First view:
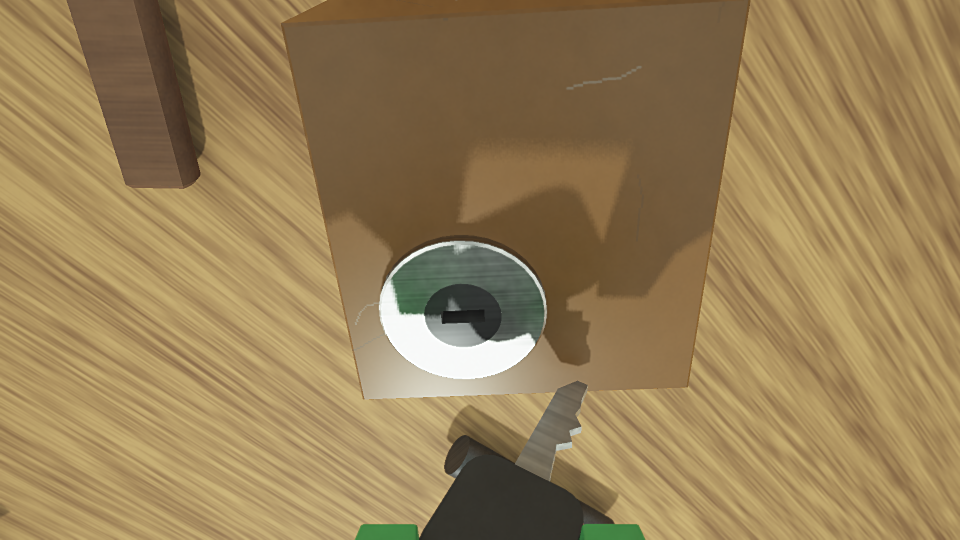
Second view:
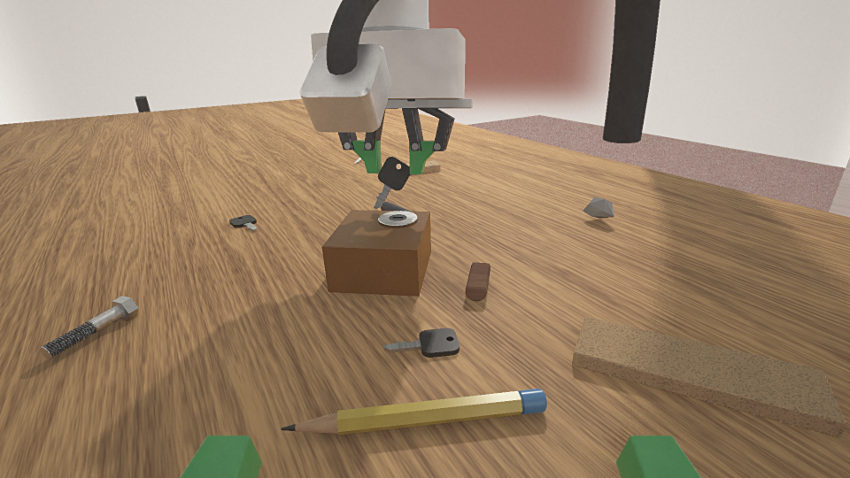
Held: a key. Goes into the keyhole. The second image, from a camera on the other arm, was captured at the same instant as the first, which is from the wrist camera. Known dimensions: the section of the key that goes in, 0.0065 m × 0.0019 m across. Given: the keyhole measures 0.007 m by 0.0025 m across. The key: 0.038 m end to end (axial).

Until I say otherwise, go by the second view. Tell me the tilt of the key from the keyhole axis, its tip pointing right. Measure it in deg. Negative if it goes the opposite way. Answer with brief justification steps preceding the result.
Tip at (375, 208)
30 mm back along its center line: (395, 172)
If it were straight, that would be at (371, 167)
The difference has a component of 23.4 px right
At about 1.44 px/mm, that's 23.4 / 1.44 = 16.2 mm
Its rear end leans asin(16.2 / 30) = 33° that way, so its tip points left
So: -33
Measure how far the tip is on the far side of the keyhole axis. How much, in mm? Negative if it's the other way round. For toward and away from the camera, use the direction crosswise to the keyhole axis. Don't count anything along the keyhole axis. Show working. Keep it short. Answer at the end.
The second view: tip at (375, 208), keyhole at (397, 217)
The first view: tip at (582, 386), keyhole at (462, 316)
Let g be the gap along the axis, d the offset away from the second view's camera, and s the offset to the right in the second view
s ≈ -15.5 mm
In the second view it looks 7.5 mm out along the axis: 0.93 g + 0.36 d + 0.01 s = 7.5
In the first view it looks 10.5 mm out along the axis: 0.58 g + 0.76 d + 0.29 s = 10.5
Solving: g = 0.8 mm, d = 19.1 mm
So: 19.1
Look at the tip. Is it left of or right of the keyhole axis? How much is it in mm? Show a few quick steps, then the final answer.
Tip at (375, 208), keyhole at (397, 217)
Gap along the axis ≈ 0.9 mm
Pushed straight in, it lands at (375, 209)
Its miss has a component of 22.1 px left
Scale that way ≈ 1.43 px/mm
Offset = 22.1 / 1.43 = 15.5 mm
So: 15.5 mm left
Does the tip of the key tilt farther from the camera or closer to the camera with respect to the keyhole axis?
Closer
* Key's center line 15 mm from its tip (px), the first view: (543, 457)
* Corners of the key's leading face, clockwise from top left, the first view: (577, 380), (588, 384), (587, 391), (576, 387)
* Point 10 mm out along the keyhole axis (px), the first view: (460, 355)
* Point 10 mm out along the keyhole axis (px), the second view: (397, 203)
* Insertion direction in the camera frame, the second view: [0.02, 0.90, 0.43]
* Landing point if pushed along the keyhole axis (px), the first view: (581, 382)
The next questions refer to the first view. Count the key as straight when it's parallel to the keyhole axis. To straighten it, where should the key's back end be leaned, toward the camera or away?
It should be leaned toward the camera.
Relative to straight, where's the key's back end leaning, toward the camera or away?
It's leaning away from the camera.
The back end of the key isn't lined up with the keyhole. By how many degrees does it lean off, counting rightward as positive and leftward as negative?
-31°
